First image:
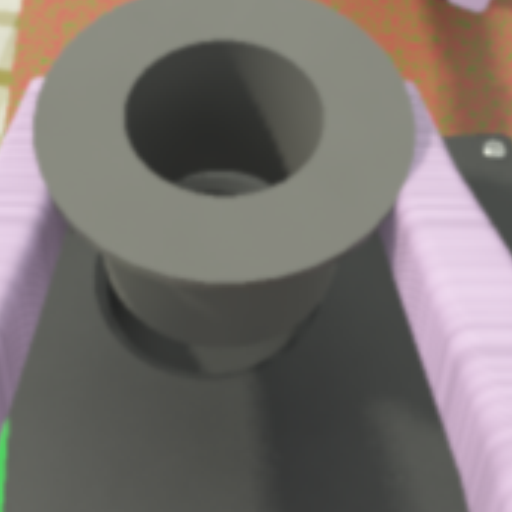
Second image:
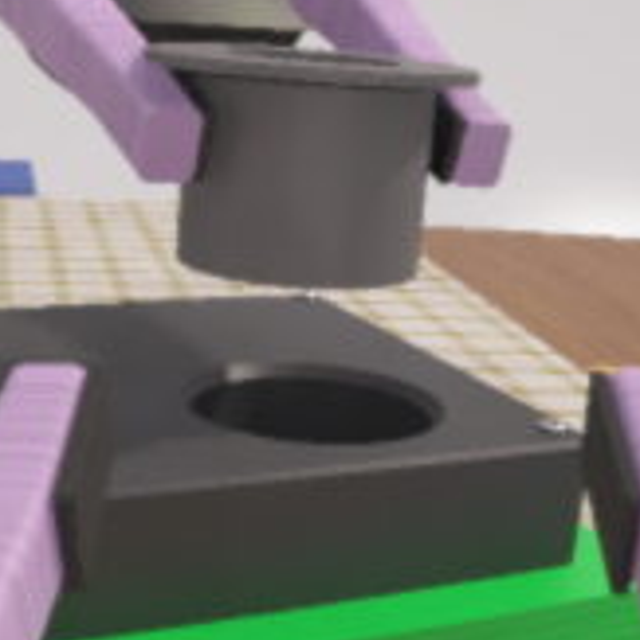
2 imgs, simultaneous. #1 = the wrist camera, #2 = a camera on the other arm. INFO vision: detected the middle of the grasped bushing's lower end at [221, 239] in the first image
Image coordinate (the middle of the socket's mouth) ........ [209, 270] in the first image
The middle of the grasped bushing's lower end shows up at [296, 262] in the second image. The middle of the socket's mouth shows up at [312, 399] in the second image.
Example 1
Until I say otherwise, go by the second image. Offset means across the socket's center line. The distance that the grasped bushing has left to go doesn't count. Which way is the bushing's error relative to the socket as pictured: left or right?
Left
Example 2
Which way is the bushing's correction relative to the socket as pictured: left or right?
Right
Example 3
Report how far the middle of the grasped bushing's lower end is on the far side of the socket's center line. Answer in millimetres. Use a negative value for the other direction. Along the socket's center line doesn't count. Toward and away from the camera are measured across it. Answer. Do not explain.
+4.7
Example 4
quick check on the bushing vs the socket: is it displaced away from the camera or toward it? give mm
away from the camera, 4.7 mm
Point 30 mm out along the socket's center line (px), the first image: [209, 177]
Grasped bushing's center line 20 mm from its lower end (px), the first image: [222, 167]
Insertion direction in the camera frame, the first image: [-0.01, 0.62, 0.79]
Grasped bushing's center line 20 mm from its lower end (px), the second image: [306, 137]
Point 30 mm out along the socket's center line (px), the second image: [327, 213]
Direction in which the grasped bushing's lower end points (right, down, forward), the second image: [-0.08, 0.94, 0.32]
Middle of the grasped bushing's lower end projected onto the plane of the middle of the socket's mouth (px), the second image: [287, 389]
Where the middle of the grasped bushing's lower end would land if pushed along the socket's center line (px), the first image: [219, 299]
